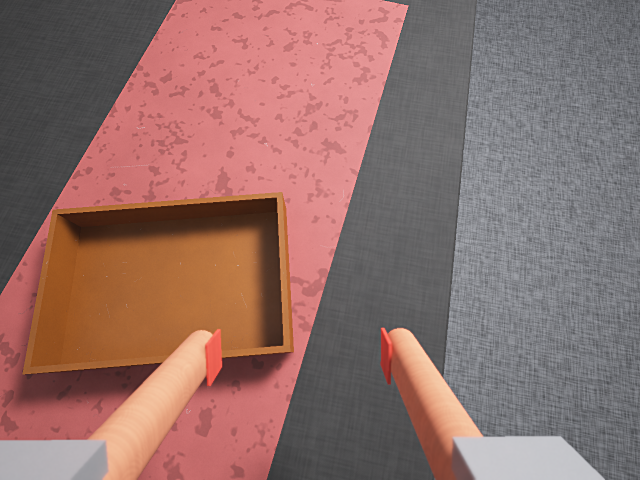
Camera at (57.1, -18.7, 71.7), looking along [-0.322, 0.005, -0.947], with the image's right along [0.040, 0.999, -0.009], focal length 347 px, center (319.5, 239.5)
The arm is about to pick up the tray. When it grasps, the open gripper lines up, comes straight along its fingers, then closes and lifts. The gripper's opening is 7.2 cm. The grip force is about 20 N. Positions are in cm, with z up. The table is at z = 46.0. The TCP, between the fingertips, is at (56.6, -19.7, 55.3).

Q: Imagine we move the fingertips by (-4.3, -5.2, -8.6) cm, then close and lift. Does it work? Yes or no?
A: No

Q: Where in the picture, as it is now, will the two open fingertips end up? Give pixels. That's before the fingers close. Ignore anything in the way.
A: (185, 292) and (284, 291)
